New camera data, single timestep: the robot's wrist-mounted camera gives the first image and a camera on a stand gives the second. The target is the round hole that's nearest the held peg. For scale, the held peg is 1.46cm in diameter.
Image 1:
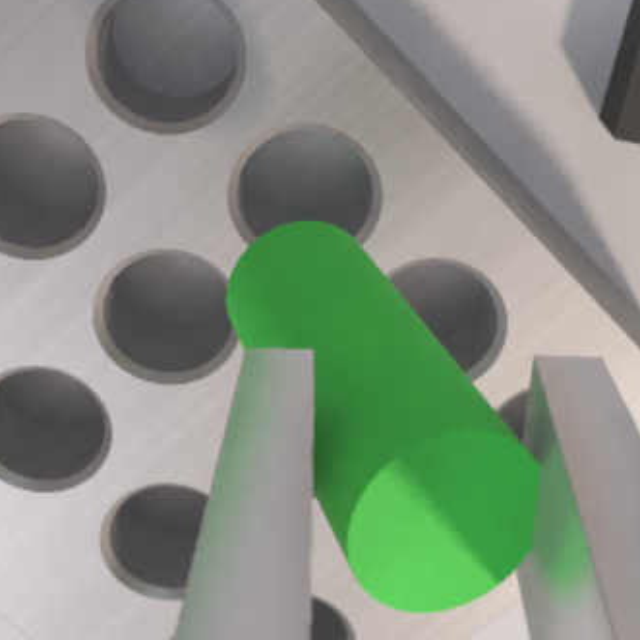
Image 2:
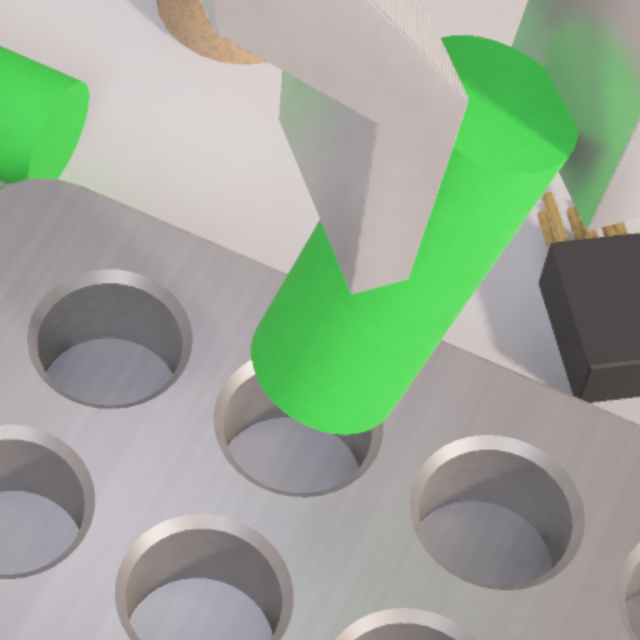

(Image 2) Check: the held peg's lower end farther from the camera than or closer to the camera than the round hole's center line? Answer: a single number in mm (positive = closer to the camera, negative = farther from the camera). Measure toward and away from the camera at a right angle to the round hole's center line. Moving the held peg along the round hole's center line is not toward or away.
3
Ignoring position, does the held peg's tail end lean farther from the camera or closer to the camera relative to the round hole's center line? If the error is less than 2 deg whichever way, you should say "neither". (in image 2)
farther
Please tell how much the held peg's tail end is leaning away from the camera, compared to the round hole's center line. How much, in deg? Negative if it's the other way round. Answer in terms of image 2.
7
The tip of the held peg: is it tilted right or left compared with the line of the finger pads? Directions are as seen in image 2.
left
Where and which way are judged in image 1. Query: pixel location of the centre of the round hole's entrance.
(304, 197)
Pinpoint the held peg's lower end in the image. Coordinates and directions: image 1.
(300, 290)
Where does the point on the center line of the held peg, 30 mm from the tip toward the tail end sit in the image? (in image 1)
(411, 464)
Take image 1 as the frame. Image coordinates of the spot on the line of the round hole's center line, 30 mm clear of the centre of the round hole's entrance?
(300, 320)
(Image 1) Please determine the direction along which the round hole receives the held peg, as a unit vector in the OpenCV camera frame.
[0.00, -0.33, 0.94]
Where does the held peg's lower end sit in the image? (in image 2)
(325, 367)
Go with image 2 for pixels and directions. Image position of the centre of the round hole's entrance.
(298, 422)
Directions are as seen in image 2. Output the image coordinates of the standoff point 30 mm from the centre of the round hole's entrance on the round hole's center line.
(325, 248)
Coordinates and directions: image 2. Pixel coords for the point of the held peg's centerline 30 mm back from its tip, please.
(457, 160)
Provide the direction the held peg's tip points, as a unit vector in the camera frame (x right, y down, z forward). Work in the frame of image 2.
[-0.29, 0.61, 0.74]
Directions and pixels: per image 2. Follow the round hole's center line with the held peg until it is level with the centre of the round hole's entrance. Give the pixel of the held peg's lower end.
(310, 453)
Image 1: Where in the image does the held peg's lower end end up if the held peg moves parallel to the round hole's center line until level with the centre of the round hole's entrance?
(302, 229)
